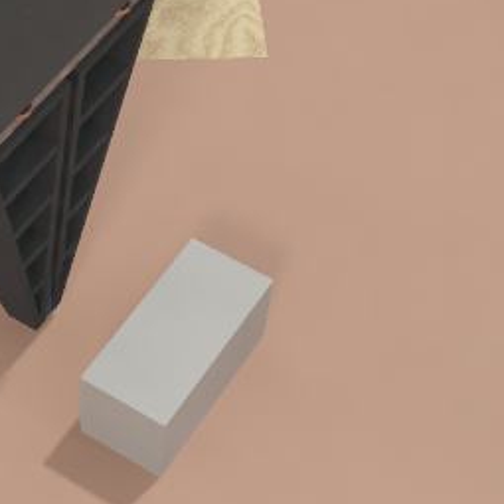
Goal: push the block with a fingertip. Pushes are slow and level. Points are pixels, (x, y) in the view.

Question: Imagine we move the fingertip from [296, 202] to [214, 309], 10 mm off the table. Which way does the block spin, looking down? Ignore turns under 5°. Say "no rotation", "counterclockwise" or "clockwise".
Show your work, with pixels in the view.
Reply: In the view, it goes mostly down.
The center of mass is at [176, 355]. Projected to the push's height, it's at [176, 360].
The push's line passes through the center of mass.
Pushing down, through the center of mass, slides it with almost no turn.
Answer: no rotation
